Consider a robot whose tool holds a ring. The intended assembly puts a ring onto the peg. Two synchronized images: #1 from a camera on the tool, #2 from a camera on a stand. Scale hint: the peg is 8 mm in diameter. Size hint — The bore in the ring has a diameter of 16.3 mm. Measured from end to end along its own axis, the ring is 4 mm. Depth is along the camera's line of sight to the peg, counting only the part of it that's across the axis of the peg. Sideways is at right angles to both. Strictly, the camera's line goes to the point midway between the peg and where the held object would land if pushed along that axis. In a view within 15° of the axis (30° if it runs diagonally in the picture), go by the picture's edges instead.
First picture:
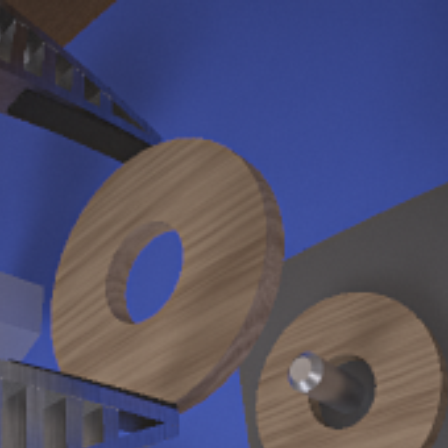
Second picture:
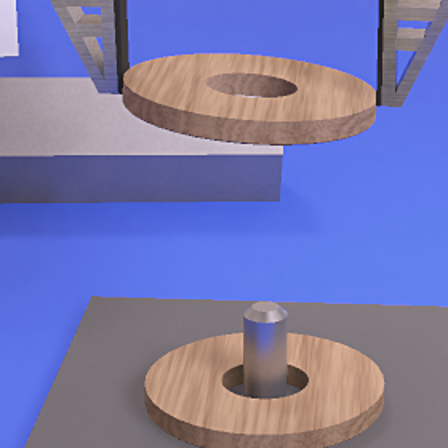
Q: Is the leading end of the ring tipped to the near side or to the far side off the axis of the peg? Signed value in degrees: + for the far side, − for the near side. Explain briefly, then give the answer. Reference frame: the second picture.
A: If it were straight, the ring would be seen about 74° from end-on
It's seen about 74° from end-on
Its back end leans 74 - 74 = 0°
Answer: 0

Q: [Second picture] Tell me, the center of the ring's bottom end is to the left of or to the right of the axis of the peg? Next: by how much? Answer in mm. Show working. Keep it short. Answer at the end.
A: Leading end at [249, 108], peg at [265, 306]
Gap along the axis ≈ 37.1 mm
Pushed straight on, it lands at [249, 302]
Its miss has a component of 16.1 px left
Scale that way ≈ 5.46 px/mm
Offset = 16.1 / 5.46 = 2.9 mm
Answer: 2.9 mm left

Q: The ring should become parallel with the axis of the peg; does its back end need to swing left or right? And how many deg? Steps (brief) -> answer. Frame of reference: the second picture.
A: Leading end at [249, 108]
10 mm back along its center line: [253, 52]
If it were straight, that would be at [249, 52]
The difference has a component of 3.9 px right
At about 5.77 px/mm, that's 3.9 / 5.77 = 0.7 mm
Its back end leans asin(0.7 / 10) = 4° that way, so its leading end points left
Answer: 4° left

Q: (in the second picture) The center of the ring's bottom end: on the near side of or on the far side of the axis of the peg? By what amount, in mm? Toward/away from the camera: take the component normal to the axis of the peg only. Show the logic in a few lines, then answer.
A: The second picture: leading end at [249, 108], peg at [265, 306]
The first picture: leading end at [162, 279], peg at [300, 369]
Let g be the gap along the axis, d the offset away from the second picture's camera, and s the offset to the right in the second picture
s ≈ -2.9 mm
In the second picture it looks 34.9 mm out along the axis: 0.92 g + 0.39 d = 34.9
In the first picture it looks 24.2 mm out along the axis: 0.63 g - 0.52 d - 0.57 s = 24.2
Solving: g = 37.2 mm, d = 1.7 mm
Answer: 1.7 mm to the far side
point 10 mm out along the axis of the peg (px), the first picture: [268, 353]
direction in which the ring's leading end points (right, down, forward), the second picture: [-0.09, 0.94, 0.34]
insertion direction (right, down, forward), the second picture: [-0.03, 0.94, 0.35]
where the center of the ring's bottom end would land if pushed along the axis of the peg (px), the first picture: [304, 352]
